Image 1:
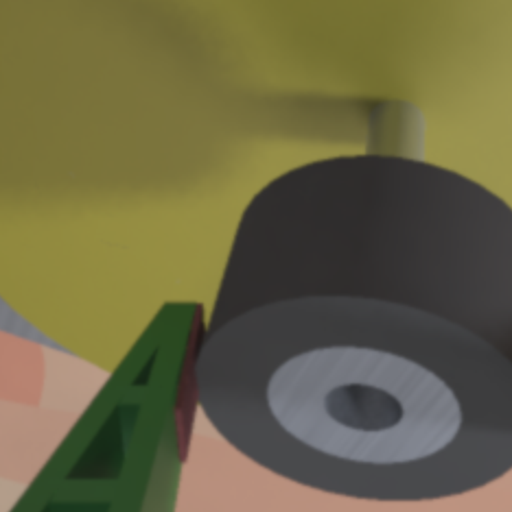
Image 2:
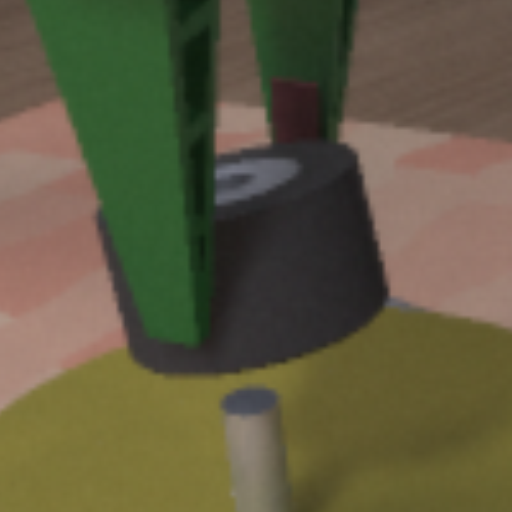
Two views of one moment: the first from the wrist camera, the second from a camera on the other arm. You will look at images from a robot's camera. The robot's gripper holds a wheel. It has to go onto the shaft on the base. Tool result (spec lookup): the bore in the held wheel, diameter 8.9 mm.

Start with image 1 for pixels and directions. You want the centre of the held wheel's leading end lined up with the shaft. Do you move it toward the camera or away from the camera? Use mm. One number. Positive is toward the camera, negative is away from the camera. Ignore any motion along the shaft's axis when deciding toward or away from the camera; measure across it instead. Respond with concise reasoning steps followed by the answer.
Image 1: leading end at [388, 262], shaft at [390, 221]
Image 2: leading end at [260, 325], shaft at [249, 401]
Let g be the gap along the axis, d the offset away from image 1's camera, and s the offset to the right in image 1
s ≈ 0.0 mm
In image 1 it looks 5.0 mm out along the axis: 0.61 g + 0.79 d = 5.0
In image 2 it looks 10.4 mm out along the axis: 0.87 g + 0.25 d - 0.42 s = 10.4
Solving: g = 13.0 mm, d = -3.7 mm
Answer: -3.7

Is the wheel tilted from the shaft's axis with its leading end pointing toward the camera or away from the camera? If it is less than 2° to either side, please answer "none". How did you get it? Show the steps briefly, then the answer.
If it were straight, the wheel would be seen about 39° from end-on
It's seen about 49° from end-on
Its tail end leans 49 - 39 = 10° away from the camera, so its leading end points toward the camera
Answer: toward

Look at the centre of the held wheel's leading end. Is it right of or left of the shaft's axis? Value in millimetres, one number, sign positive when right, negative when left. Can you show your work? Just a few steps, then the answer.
Leading end at [388, 262], shaft at [390, 221]
Gap along the axis ≈ 12.9 mm
Pushed straight on, it lands at [392, 200]
Its miss has a component of 0.1 px right
Scale that way ≈ 7.5 px/mm
Offset = 0.1 / 7.5 = 0.0 mm
Answer: 0.0

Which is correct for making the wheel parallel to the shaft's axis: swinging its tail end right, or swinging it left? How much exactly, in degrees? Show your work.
Leading end at [388, 262]
20 mm back along its center line: [365, 396]
If it were straight, that would be at [381, 377]
The difference has a component of 14.9 px left
At about 9.04 px/mm, that's 14.9 / 9.04 = 1.6 mm
Its tail end leans asin(1.6 / 20) = 5° that way, so its leading end points right
Answer: right, 5°
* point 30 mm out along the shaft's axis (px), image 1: [380, 382]
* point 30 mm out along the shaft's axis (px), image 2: [223, 215]
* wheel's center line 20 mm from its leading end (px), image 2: [227, 194]
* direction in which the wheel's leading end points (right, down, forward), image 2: [0.24, 0.95, 0.20]
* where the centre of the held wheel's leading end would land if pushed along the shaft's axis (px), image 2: [271, 404]
